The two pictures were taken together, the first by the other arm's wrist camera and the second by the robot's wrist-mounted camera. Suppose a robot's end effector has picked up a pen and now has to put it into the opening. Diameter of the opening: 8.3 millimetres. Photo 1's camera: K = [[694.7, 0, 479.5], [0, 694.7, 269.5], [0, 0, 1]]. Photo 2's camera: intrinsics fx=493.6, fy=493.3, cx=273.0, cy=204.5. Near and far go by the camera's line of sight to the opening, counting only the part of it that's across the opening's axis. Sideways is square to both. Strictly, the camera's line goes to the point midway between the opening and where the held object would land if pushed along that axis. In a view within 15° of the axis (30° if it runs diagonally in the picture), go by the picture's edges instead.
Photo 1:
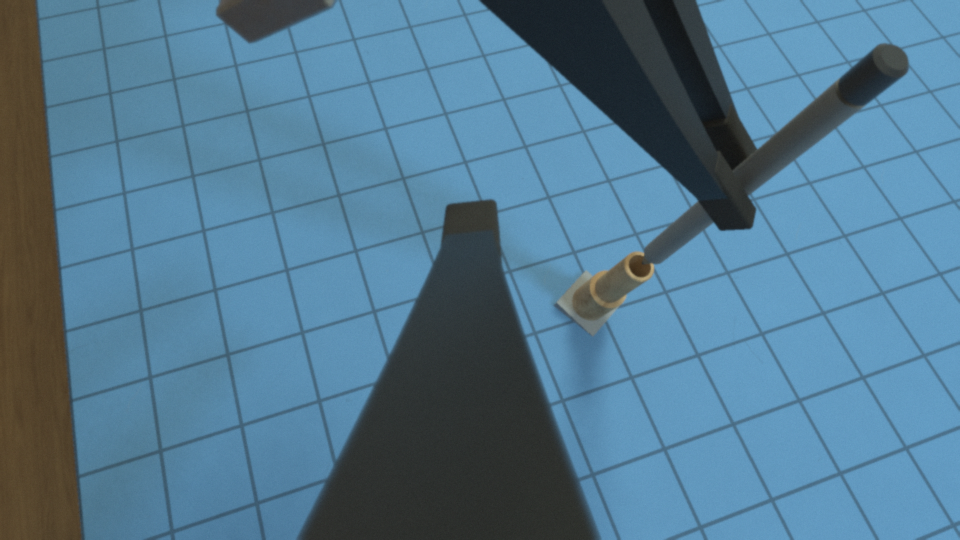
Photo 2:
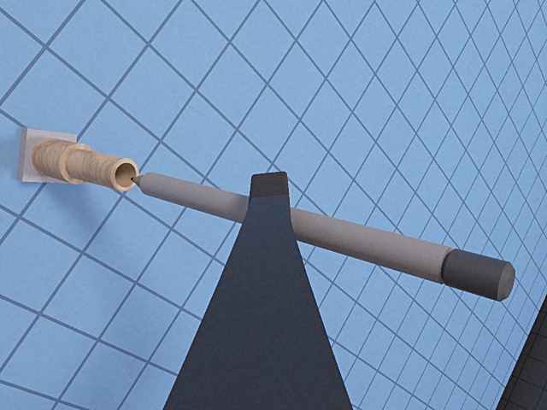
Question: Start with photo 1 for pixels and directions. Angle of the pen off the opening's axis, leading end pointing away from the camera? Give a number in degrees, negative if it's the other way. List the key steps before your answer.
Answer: If it were straight, the pen would be seen about 31° from end-on
It's seen about 30° from end-on
Its rear end leans 31 - 30 = 1° nearer to the camera, so its leading end points further from the camera
Answer: +1
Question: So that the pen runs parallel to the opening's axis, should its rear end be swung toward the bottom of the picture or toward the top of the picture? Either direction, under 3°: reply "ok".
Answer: ok
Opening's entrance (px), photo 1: (639, 266)
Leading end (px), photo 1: (642, 263)
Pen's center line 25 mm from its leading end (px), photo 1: (674, 237)
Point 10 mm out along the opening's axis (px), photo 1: (652, 256)
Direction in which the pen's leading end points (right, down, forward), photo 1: [-0.18, 0.32, 0.93]
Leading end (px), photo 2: (131, 178)
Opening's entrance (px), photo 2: (125, 175)
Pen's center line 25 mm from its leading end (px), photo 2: (180, 192)
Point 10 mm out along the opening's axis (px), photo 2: (144, 179)
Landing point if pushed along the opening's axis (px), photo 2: (124, 177)
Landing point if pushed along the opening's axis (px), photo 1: (638, 266)
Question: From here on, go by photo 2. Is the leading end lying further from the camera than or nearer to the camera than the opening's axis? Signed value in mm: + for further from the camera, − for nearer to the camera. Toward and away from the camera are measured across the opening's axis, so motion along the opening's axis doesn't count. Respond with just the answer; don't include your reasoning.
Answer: -0.2
